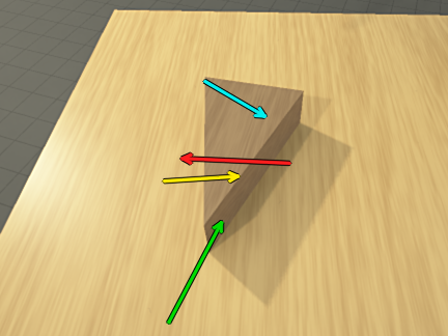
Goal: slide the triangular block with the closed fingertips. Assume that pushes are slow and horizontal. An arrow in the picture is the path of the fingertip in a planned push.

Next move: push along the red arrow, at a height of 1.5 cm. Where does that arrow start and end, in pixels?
From (289, 163) to (182, 158)

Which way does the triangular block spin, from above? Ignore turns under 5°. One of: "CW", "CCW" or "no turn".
CW
